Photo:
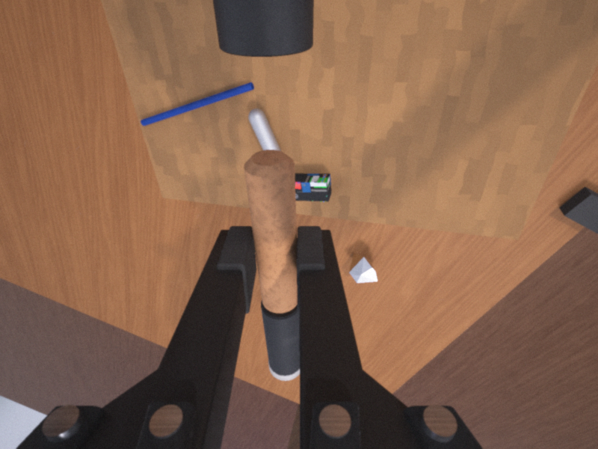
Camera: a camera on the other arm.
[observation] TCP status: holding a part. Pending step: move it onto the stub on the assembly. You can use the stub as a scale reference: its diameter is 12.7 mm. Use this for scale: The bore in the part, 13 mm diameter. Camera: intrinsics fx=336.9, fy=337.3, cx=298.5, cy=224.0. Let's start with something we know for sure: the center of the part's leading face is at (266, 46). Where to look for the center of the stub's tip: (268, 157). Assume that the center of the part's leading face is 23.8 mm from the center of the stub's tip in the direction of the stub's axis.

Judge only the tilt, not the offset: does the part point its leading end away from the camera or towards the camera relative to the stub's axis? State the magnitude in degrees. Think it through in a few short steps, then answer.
If it were straight, the part would be seen about 80° from end-on
It's seen about 79° from end-on
Its back end leans 80 - 79 = 1° towards the camera, so its leading end points away from the camera
=> away, 1°
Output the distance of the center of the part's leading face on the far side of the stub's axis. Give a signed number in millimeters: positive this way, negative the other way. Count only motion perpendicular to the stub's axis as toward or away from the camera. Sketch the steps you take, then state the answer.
Leading end at (266, 46), stub at (268, 157)
Gap along the axis ≈ 23.8 mm
Pushed straight on, it lands at (273, 148)
Its miss has a component of 8.5 px away from the camera
Scale that way ≈ 1.76 px/mm
Offset = 8.5 / 1.76 = 4.8 mm
=> 4.8
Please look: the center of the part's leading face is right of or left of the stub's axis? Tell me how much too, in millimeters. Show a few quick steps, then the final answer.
Leading end at (266, 46), stub at (268, 157)
Gap along the axis ≈ 23.8 mm
Pushed straight on, it lands at (273, 148)
Its miss has a component of 6.0 px right
Scale that way ≈ 3.94 px/mm
Offset = 6.0 / 3.94 = 1.5 mm
=> right, 1.5 mm
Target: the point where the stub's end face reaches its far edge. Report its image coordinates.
(268, 149)
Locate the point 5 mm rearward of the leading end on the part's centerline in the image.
(264, 19)
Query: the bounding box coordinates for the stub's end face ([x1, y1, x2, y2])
[251, 149, 286, 165]
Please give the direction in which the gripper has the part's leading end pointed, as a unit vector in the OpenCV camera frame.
[0.01, 0.78, 0.62]
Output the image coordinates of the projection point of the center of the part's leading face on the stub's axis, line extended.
(259, 51)
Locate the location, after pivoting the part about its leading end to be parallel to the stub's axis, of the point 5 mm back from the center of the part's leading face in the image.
(264, 19)
